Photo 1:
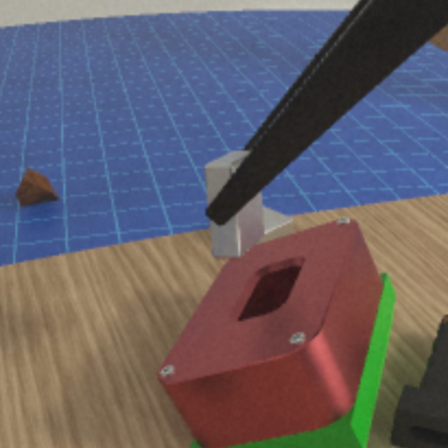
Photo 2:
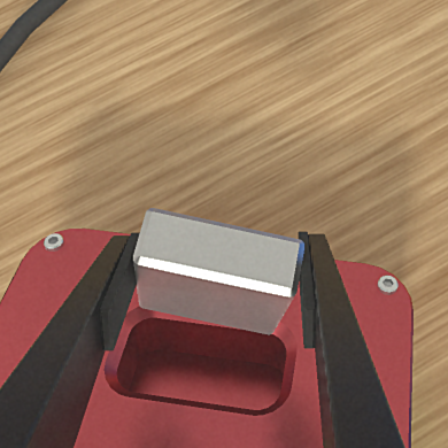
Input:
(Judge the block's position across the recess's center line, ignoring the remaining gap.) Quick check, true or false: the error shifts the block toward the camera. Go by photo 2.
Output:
False
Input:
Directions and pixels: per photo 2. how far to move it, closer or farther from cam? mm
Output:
closer, 2.8 mm
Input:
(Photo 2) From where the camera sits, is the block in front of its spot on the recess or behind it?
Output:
behind
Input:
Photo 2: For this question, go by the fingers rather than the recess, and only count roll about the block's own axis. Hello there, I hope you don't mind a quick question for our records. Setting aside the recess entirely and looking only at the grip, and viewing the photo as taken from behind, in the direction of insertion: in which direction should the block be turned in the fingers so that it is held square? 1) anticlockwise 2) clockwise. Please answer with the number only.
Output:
1
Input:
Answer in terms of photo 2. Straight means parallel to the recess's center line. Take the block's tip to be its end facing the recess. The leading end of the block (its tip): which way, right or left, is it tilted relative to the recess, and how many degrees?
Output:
Left, 4°
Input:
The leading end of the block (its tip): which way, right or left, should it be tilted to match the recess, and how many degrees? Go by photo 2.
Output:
Right, 4°
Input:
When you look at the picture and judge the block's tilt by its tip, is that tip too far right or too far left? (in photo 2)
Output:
The tip is too far left.
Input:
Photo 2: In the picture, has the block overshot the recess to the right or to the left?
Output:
It has overshot to the right.
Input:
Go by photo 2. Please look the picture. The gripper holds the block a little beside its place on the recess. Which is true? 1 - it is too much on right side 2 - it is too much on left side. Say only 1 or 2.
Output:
1
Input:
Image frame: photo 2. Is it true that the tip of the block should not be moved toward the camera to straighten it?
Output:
No
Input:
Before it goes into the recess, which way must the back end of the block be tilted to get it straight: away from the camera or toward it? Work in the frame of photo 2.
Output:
The back end must be tilted 20° away from the camera.
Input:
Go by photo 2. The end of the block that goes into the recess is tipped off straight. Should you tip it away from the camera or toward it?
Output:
toward
